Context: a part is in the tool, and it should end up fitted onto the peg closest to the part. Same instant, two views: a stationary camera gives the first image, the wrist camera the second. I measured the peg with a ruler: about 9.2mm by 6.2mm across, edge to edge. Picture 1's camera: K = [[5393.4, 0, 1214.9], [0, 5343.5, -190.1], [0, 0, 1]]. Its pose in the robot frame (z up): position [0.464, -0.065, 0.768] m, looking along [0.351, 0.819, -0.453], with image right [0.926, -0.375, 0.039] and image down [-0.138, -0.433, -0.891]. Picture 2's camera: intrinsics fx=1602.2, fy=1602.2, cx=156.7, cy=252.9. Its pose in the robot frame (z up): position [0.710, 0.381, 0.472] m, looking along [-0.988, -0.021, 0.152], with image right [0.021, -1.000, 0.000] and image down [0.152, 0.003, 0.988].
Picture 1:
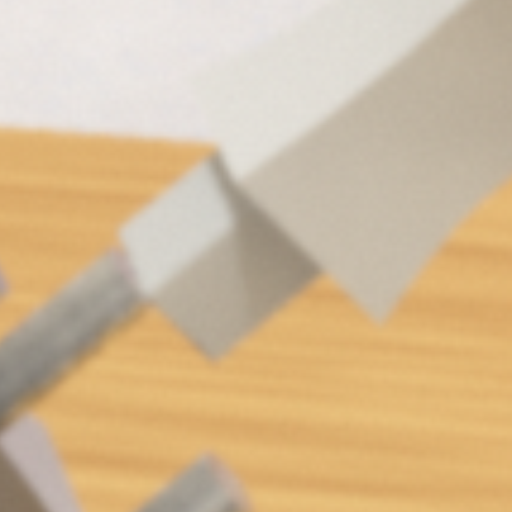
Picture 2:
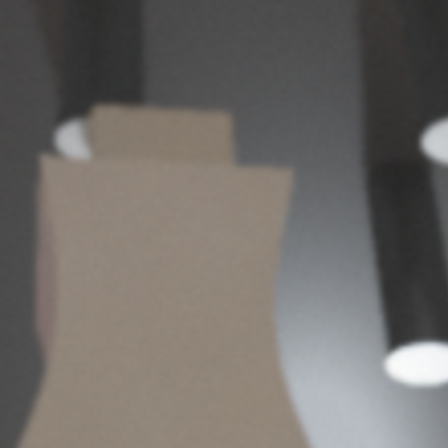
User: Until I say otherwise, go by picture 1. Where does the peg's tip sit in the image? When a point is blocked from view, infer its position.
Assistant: (133, 276)
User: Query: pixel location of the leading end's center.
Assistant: (164, 297)
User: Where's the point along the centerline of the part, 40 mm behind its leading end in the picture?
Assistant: (486, 33)
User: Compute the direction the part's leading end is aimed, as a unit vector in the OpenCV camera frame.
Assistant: [-0.77, 0.64, -0.03]
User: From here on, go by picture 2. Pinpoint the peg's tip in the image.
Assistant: (100, 140)
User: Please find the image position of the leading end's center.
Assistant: (158, 149)
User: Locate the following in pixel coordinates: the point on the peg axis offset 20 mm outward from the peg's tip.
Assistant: (95, 279)
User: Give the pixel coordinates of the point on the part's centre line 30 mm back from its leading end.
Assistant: (158, 369)
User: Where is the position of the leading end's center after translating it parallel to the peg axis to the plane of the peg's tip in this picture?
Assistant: (158, 137)
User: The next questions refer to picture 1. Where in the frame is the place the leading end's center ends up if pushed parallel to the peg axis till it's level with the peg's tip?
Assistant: (150, 309)
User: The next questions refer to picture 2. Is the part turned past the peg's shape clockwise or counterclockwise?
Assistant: clockwise
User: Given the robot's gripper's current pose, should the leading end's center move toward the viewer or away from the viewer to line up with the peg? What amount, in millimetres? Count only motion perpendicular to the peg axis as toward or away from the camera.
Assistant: away, 1 mm
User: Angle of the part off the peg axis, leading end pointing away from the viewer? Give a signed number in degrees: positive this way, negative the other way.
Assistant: 0
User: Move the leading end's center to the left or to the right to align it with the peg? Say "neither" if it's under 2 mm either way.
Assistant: left
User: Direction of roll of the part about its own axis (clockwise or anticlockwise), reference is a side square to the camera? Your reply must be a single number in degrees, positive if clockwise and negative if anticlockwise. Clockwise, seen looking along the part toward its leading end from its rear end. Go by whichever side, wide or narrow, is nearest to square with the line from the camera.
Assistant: 4
